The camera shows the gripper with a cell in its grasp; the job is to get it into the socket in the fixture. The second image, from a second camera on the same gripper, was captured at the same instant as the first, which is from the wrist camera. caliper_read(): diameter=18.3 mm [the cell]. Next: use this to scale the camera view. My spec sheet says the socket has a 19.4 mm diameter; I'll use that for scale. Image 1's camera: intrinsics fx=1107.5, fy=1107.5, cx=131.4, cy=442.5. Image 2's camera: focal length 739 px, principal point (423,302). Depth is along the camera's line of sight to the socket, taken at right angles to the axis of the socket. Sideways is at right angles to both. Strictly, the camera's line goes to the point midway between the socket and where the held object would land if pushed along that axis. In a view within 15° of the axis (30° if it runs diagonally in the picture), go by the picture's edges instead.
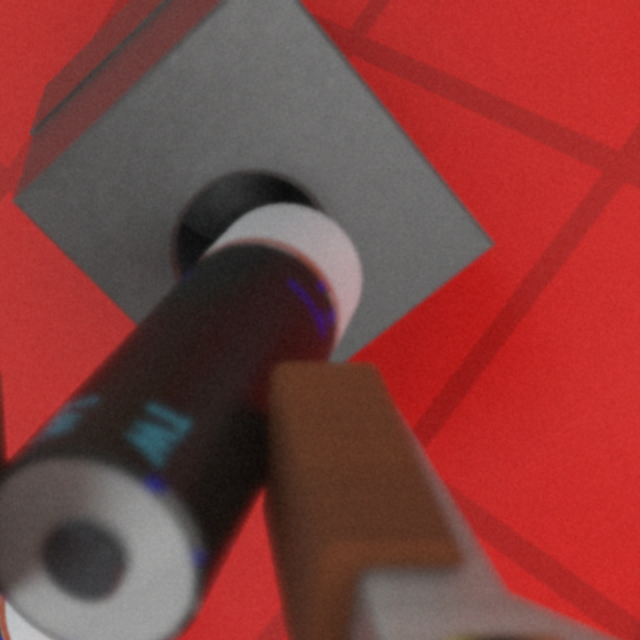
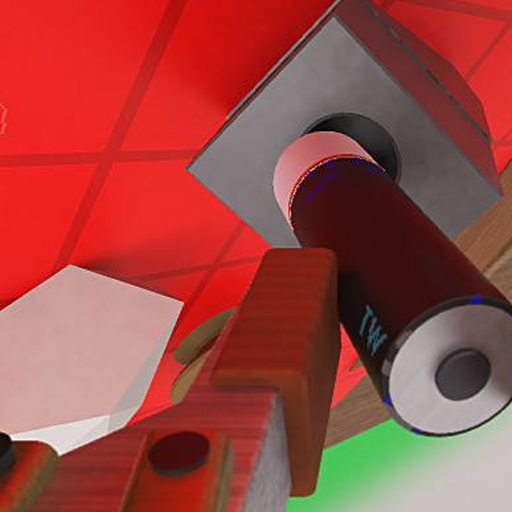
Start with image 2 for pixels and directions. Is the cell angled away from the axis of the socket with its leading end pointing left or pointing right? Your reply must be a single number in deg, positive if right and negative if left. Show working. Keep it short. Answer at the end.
Leading end at (323,180)
50 mm back along its center line: (415,308)
If it were straight, that would be at (274,317)
The difference has a component of 130.9 px right
At about 8.06 px/mm, that's 130.9 / 8.06 = 16.2 mm
Its rear end leans asin(16.2 / 50) = 19° that way, so its leading end points left
Final answer: -19
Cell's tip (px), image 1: (286,277)
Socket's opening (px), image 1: (251,249)
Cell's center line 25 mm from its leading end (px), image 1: (232,354)
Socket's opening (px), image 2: (347,166)
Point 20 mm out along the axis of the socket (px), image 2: (336,204)
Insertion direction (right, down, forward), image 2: [0.00, -0.48, 0.88]
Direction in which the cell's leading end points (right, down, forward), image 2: [-0.34, -0.46, 0.82]
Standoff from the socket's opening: 9.0 mm
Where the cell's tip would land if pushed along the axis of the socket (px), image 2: (328,164)
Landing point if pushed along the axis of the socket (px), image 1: (278,252)
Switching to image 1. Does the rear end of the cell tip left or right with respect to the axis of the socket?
Left
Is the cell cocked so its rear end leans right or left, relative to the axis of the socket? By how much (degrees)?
19° left
